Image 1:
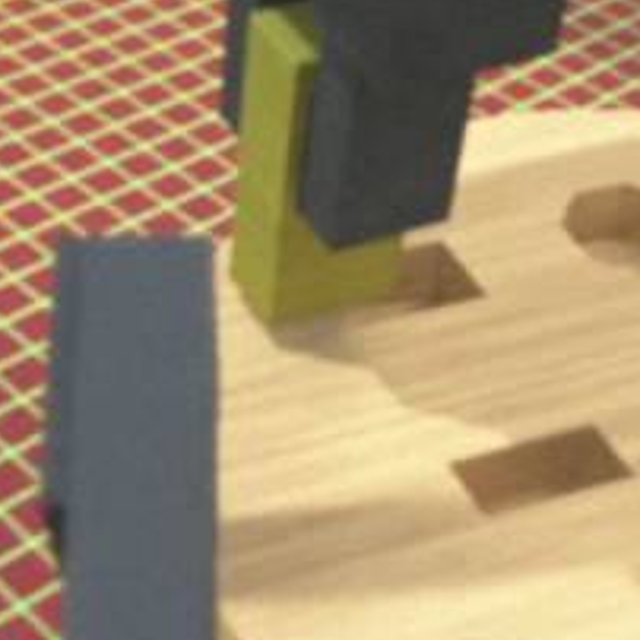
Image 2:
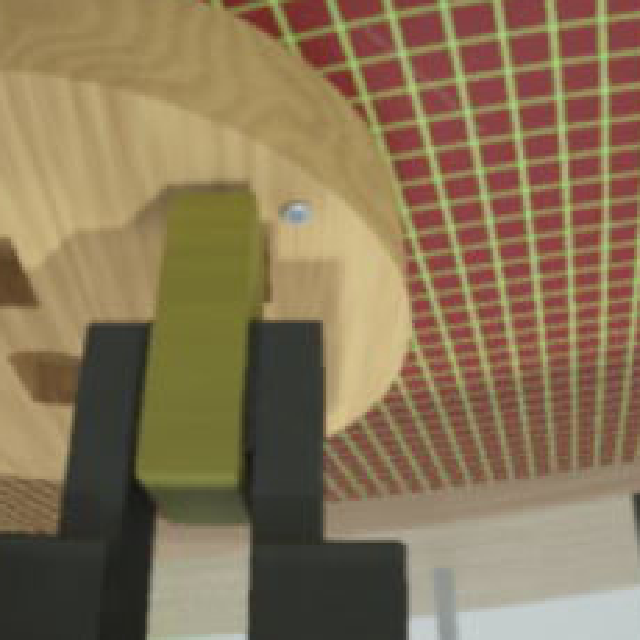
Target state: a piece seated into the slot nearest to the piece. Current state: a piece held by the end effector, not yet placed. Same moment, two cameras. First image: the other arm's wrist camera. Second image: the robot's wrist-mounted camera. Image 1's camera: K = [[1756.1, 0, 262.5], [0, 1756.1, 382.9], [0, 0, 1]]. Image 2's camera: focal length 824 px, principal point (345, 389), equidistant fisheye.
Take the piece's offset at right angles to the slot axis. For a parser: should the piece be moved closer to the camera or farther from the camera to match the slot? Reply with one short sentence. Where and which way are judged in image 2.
It should be moved farther from the camera.
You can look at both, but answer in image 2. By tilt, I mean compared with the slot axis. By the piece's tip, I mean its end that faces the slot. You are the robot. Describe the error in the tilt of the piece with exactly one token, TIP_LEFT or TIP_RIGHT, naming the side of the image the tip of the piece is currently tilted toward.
TIP_RIGHT
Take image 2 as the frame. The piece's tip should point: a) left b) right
a
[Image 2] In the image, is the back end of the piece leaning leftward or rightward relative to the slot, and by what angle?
Leftward, 2°
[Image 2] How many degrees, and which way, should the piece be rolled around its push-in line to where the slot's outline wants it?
4° clockwise.
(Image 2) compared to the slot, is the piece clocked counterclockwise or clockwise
counterclockwise
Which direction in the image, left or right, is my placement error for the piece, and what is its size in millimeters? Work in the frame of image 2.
Left, 1.4 mm
